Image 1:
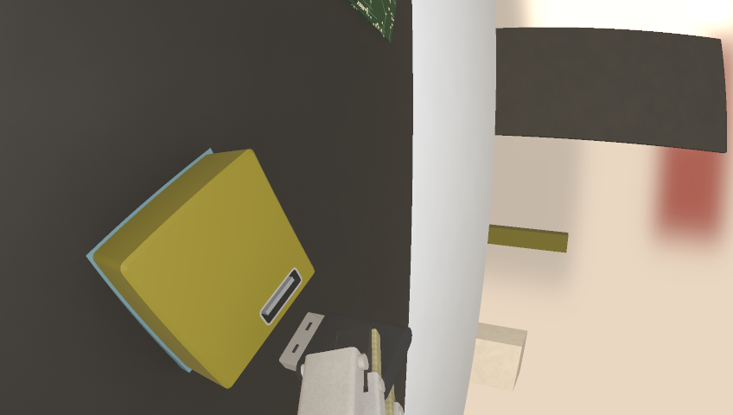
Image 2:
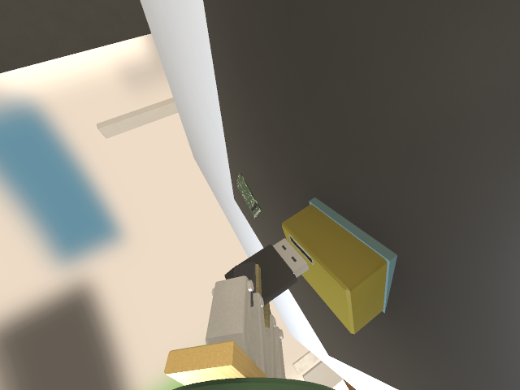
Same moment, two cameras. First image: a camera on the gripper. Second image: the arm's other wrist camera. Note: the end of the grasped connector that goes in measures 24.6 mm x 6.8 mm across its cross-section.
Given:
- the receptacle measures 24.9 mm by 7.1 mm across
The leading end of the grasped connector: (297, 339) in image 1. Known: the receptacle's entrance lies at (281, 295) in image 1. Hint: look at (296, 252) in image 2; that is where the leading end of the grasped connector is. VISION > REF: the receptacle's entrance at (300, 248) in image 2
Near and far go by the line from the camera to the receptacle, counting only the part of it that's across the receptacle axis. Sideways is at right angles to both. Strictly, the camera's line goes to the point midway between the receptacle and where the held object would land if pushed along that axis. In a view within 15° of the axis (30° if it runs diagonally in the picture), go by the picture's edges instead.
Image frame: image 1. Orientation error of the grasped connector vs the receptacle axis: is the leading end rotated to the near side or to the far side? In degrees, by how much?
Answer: 0°
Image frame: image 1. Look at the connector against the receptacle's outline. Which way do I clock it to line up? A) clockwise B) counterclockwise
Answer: A
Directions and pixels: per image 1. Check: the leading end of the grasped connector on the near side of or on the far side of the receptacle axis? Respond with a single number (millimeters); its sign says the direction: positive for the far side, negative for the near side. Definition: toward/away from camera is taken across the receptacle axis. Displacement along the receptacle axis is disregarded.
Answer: +7
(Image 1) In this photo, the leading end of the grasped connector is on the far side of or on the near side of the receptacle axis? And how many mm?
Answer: Far side, 7 mm
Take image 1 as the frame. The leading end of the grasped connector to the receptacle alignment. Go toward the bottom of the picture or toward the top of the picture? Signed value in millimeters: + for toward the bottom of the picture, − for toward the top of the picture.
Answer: -16
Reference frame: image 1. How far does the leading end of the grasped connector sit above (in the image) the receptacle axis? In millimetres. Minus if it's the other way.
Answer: -16
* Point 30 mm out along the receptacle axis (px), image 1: (342, 309)
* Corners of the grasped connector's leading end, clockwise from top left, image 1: (308, 310), (315, 320), (286, 368), (277, 360)
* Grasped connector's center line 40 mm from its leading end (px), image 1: (385, 361)
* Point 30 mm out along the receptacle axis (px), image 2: (264, 273)
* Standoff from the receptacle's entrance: 8 mm
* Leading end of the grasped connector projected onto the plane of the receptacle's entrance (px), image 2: (306, 245)
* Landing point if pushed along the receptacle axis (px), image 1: (283, 335)
